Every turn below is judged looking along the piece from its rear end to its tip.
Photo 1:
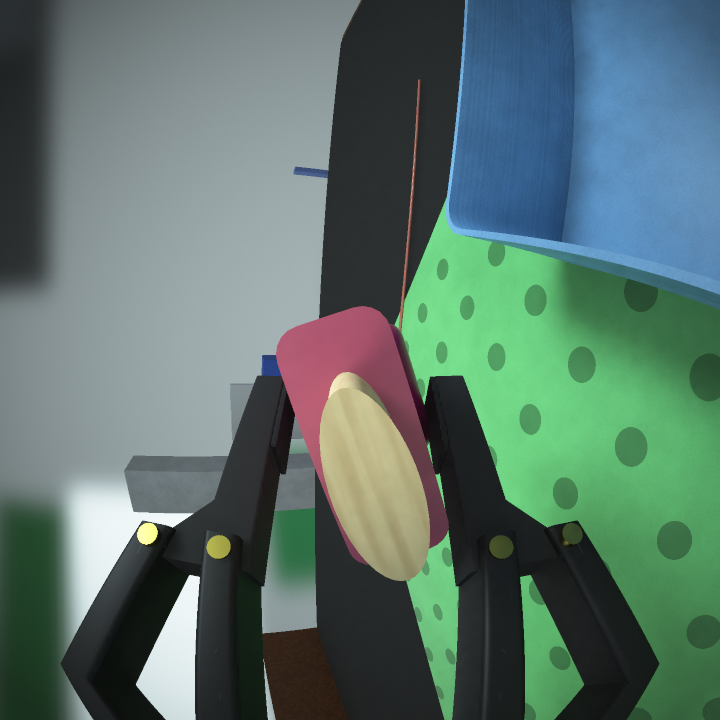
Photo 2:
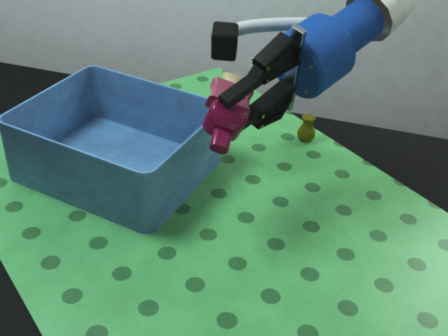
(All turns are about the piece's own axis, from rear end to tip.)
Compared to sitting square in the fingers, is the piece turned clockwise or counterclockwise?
counterclockwise
